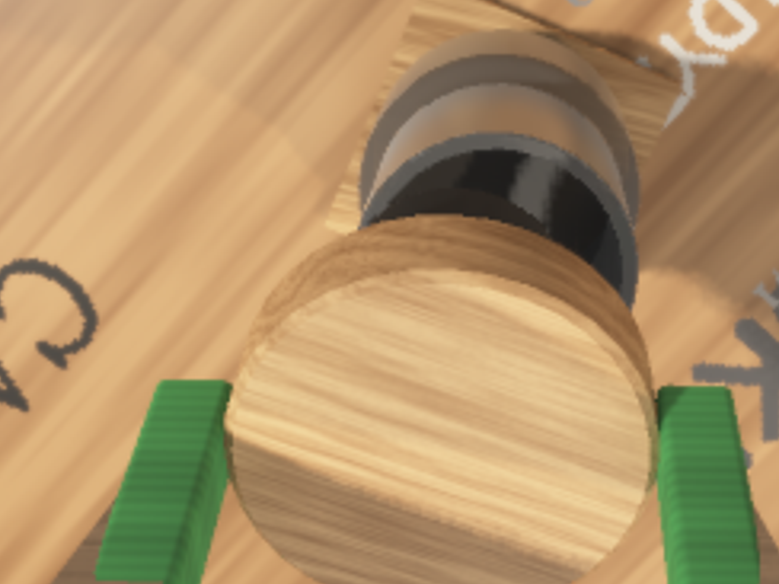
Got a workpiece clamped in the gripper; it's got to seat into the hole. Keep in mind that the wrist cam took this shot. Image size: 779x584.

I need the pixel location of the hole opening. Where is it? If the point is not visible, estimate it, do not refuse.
[495, 273]
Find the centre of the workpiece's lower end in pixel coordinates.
[456, 284]
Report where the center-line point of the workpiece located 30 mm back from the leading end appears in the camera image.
[443, 435]
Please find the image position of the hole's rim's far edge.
[484, 391]
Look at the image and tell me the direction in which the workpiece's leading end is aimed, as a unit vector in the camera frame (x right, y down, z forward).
[-0.01, -0.49, 0.87]
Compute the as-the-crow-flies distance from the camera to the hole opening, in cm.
20.2 cm
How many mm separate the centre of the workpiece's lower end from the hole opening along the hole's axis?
11.8 mm
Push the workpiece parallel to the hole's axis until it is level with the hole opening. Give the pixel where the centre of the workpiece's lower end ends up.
[459, 256]
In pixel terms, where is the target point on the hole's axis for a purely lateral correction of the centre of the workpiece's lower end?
[493, 301]
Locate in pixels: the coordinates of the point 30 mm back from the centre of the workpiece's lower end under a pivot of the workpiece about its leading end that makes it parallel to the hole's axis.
[444, 372]
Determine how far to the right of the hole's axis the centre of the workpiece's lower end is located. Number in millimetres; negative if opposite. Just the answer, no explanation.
-4.7
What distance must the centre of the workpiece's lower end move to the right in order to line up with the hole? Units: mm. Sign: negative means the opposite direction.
4.7
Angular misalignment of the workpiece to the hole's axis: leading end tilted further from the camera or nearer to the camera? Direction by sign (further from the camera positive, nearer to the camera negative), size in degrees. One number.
-14
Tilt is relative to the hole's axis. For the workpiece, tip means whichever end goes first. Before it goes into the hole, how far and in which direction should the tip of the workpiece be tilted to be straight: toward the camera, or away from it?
14° away from the camera
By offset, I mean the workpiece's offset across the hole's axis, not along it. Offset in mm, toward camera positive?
1.8 mm
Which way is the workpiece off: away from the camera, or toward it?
toward
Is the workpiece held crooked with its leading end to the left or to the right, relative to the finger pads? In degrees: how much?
0 degrees
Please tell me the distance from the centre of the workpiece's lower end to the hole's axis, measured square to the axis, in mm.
5.1 mm
